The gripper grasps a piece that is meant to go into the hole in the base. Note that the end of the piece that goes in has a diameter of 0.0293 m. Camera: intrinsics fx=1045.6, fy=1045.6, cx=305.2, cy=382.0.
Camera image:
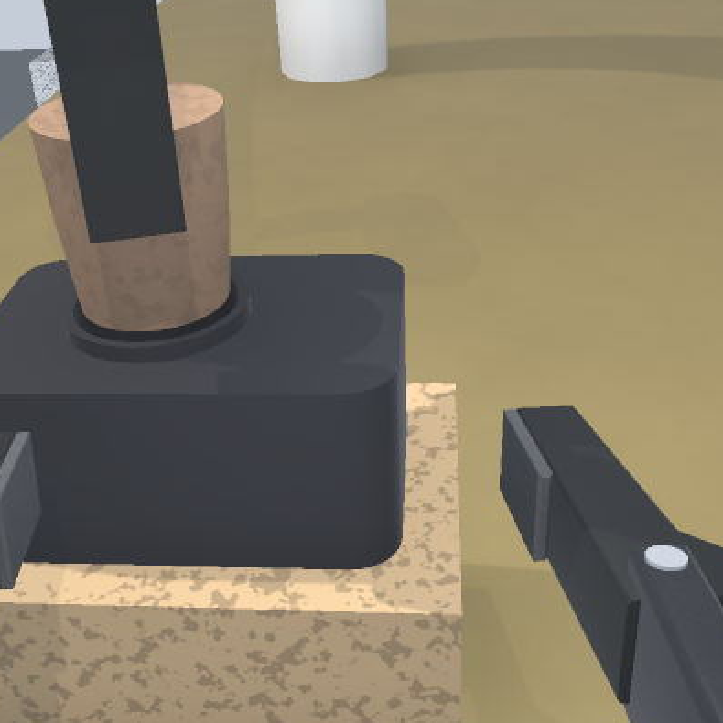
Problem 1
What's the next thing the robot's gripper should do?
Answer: It's lined up and straight, so push it straight in.
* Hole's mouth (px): (156, 301)
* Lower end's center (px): (156, 295)
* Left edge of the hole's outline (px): (72, 313)
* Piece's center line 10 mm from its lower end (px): (147, 243)
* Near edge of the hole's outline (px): (162, 340)
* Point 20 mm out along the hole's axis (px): (139, 194)
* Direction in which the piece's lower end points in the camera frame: [0.07, 0.85, 0.52]
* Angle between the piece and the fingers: 0°
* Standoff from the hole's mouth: 1.1 mm
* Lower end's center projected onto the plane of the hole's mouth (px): (156, 301)
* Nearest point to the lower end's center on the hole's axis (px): (155, 295)
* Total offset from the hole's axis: 0.1 mm
